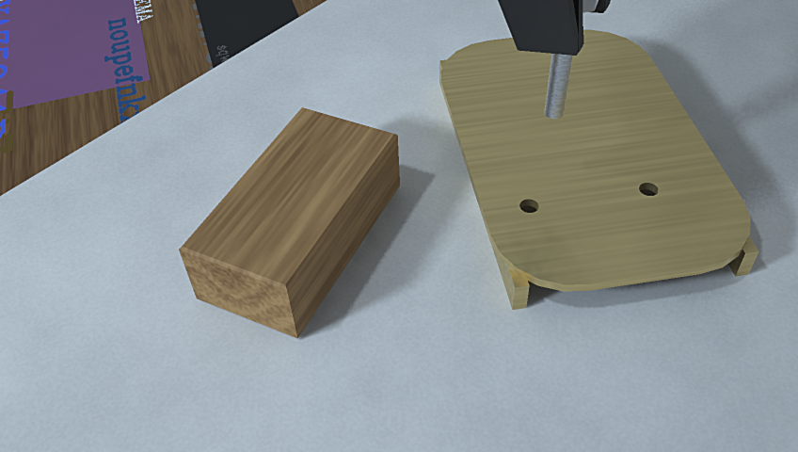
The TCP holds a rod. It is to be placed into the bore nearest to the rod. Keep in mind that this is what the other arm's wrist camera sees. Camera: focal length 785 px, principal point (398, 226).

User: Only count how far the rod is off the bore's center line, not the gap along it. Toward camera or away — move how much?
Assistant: 8 mm toward the camera.
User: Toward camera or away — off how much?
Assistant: 8 mm away from the camera.
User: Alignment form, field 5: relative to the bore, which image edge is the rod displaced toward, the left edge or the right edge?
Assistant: Right edge
